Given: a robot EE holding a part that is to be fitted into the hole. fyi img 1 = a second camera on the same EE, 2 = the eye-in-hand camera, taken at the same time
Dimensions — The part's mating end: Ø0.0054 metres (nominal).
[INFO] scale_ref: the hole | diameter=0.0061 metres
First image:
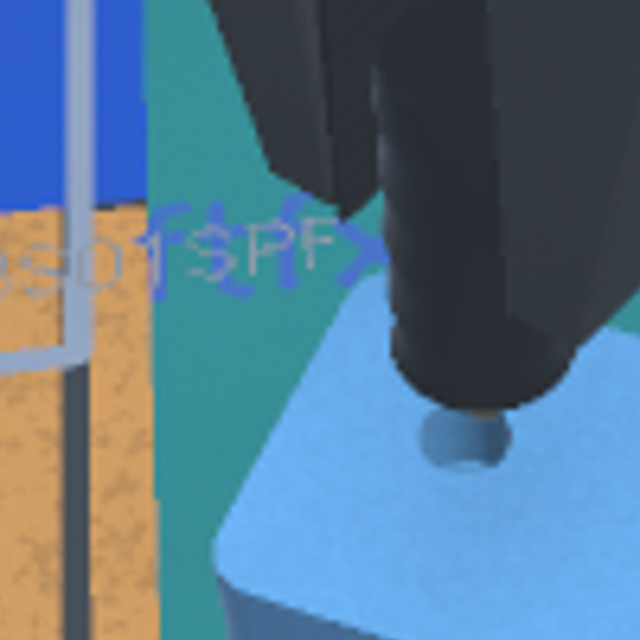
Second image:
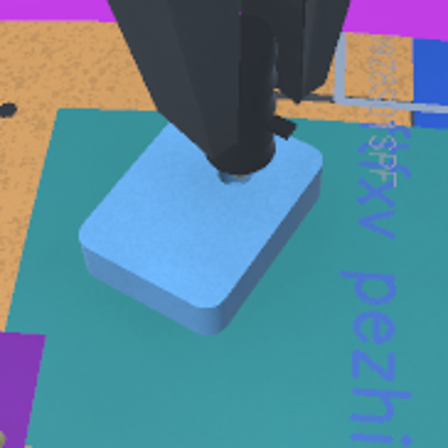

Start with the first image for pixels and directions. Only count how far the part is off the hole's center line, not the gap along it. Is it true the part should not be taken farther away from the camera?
Yes

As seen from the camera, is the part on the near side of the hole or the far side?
far

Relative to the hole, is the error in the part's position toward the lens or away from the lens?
Away from the lens

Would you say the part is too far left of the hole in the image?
No

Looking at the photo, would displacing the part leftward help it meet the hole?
Yes

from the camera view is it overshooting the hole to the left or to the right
to the right
